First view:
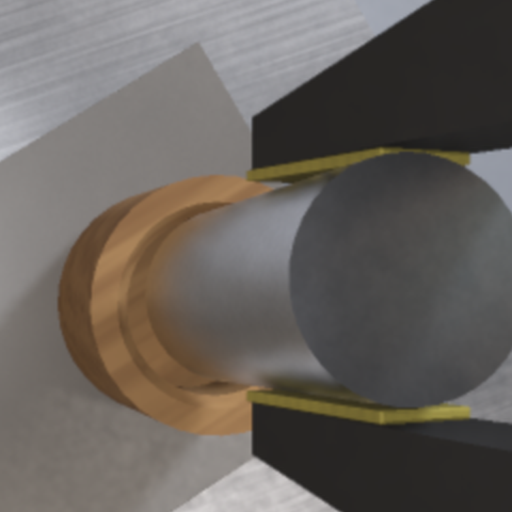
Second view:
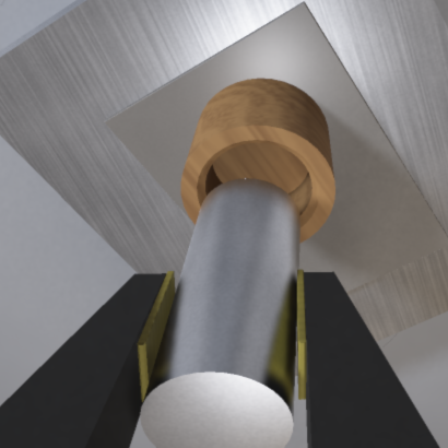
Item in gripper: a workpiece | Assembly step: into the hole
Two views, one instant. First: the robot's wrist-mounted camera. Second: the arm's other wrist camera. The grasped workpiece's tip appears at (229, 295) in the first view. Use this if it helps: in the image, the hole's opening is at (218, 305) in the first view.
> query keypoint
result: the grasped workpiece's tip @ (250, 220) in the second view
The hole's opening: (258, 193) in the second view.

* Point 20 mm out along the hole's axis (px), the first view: (262, 307)
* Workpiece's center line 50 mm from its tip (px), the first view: (377, 282)
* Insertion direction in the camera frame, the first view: [-0.13, 0.00, 0.99]
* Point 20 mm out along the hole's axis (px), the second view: (254, 239)
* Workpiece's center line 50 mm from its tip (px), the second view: (223, 385)
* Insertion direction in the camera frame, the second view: [-0.03, -0.48, 0.88]
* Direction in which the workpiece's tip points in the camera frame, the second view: [0.01, -0.47, 0.88]
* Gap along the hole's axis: 10.2 mm
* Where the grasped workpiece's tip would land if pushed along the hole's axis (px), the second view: (252, 198)
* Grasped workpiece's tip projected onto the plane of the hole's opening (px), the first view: (208, 294)
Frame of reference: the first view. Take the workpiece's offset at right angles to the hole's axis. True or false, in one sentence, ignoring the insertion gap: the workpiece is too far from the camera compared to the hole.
False, it is not too far from the camera.
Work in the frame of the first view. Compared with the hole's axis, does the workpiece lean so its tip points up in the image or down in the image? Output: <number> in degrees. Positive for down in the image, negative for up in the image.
2
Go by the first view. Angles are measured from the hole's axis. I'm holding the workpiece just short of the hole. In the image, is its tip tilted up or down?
Down
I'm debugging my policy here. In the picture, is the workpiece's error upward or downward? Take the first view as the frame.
Upward
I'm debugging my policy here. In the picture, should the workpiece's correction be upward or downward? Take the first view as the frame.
Downward
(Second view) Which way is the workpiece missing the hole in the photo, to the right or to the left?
It's missing it to the left.
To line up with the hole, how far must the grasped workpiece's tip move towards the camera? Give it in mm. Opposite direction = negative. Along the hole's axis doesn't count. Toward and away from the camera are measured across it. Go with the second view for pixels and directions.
1.8
